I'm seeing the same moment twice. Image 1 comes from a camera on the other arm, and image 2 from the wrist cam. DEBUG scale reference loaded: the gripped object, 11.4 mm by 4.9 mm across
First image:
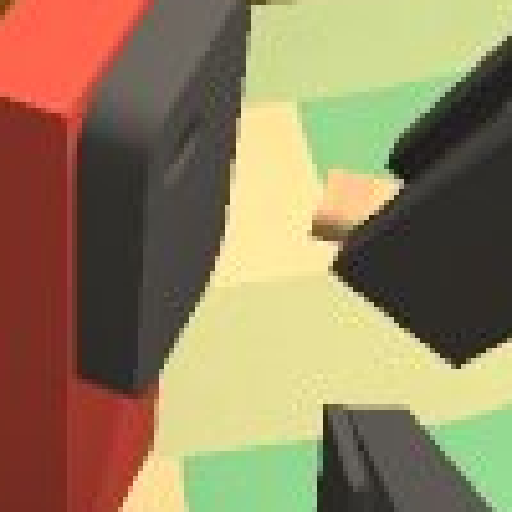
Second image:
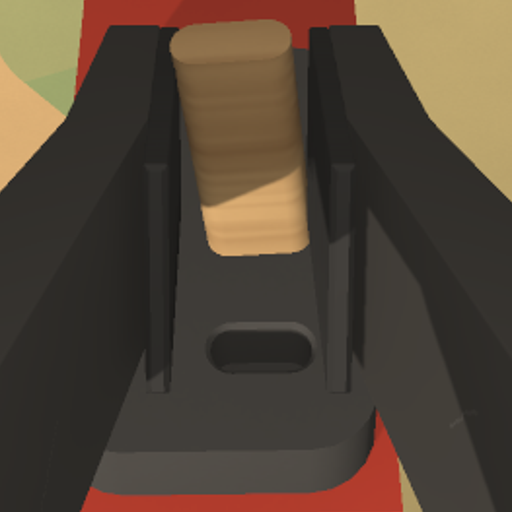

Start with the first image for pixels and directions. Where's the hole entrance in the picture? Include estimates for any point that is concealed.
(184, 147)
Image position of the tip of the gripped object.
(321, 201)
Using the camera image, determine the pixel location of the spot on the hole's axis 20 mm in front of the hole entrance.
(328, 190)
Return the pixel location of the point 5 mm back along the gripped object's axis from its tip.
(359, 211)
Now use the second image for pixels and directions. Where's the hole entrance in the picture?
(261, 347)
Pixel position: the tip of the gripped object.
(260, 234)
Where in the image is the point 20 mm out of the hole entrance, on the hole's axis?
(258, 248)
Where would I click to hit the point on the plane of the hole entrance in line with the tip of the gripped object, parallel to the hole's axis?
(262, 331)
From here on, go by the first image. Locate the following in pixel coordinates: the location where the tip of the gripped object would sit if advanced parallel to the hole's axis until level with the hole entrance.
(183, 159)
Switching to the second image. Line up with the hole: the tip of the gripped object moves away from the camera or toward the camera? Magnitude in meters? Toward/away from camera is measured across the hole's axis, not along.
toward, 0.0021 m
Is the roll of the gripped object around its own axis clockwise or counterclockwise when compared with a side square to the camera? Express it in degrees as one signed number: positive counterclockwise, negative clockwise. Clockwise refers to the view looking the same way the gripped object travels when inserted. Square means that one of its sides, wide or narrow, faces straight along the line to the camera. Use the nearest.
-6.4
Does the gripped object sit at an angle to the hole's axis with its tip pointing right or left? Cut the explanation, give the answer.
right
